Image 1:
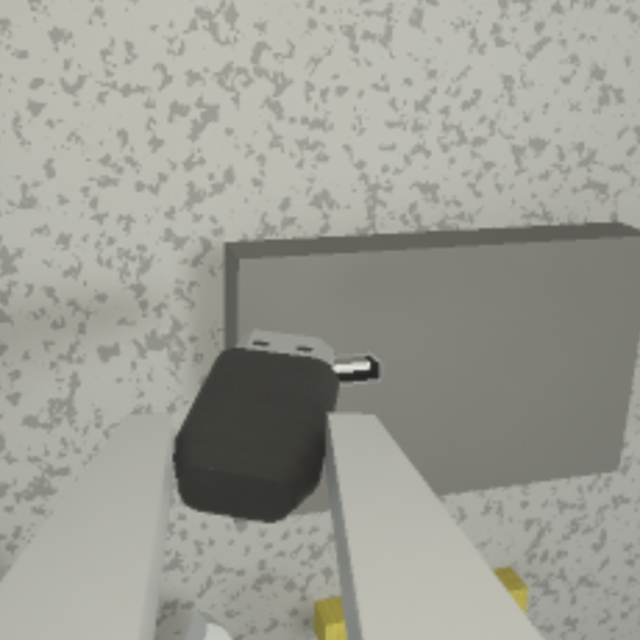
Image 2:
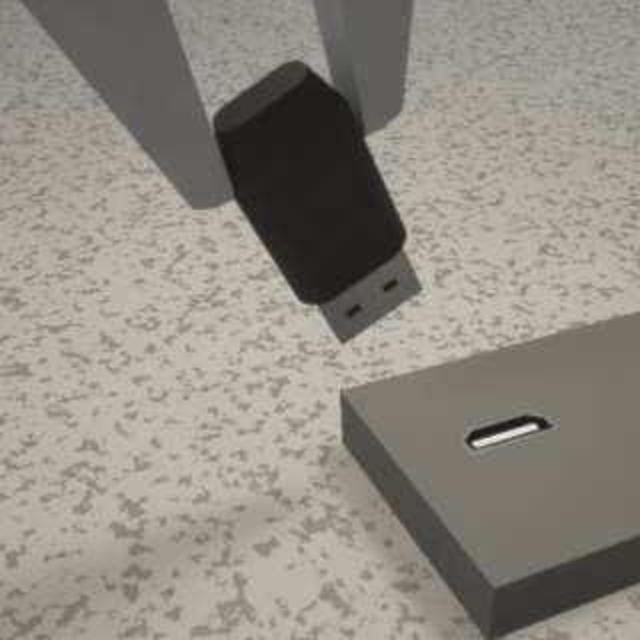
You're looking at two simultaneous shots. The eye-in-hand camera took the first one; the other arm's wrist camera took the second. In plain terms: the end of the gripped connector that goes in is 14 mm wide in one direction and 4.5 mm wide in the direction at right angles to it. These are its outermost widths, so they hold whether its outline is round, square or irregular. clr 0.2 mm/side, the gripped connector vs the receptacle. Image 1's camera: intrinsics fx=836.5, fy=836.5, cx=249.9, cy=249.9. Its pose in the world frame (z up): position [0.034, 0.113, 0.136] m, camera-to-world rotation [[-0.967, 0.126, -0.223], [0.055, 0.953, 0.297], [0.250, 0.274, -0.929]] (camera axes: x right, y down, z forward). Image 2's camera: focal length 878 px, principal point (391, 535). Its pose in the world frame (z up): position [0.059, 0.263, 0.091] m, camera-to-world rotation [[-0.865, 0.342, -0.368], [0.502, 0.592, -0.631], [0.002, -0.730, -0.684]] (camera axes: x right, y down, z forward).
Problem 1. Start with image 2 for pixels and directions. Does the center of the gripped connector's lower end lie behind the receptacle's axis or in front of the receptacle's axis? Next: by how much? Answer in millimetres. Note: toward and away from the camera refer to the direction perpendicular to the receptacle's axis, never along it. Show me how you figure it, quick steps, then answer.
Image 2: tip at (376, 310), receptacle at (506, 431)
Image 1: tip at (286, 346), receptacle at (341, 370)
Let g be the gap along the axis, d the offset away from image 2's camera, and s the offset to the right in image 2
s ≈ -20.2 mm
In image 2 it looks 15.3 mm out along the axis: 0.81 g + 0.59 d + 0.05 s = 15.3
In image 1 it looks -3.8 mm across the axis (right is positive): 0.94 d + 0.35 s = -3.8
Solving: g = 17.6 mm, d = 3.5 mm
So: Behind, 3.5 mm

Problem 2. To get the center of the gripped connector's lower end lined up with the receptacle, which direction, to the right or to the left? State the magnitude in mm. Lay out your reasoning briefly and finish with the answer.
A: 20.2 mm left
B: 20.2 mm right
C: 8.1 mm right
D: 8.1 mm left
Tip at (376, 310), receptacle at (506, 431)
Gap along the axis ≈ 17.8 mm
Pushed straight in, it lands at (377, 412)
Its miss has a component of 129.7 px to the left
Scale that way ≈ 6.42 px/mm
Offset = 129.7 / 6.42 = 20.2 mm
So: B

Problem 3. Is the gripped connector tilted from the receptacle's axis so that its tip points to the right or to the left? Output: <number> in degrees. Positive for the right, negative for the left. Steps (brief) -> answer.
Tip at (376, 310)
30 mm back along its center line: (281, 135)
If it were straight, that would be at (374, 85)
The difference has a component of 85.2 px to the left
At about 8.37 px/mm, that's 85.2 / 8.37 = 10.2 mm
Its back end leans asin(10.2 / 30) = 20° that way, so its tip points to the right
So: 20

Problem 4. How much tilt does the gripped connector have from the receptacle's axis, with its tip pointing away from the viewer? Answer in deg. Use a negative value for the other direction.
18
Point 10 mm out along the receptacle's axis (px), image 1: (363, 395)
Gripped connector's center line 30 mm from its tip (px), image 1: (244, 466)
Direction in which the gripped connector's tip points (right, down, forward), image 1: [0.20, -0.34, 0.92]
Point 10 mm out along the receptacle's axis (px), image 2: (512, 375)
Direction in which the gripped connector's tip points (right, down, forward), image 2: [0.36, 0.48, 0.80]
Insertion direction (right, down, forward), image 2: [0.00, 0.73, 0.68]
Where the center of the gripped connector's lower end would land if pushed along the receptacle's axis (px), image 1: (255, 305)
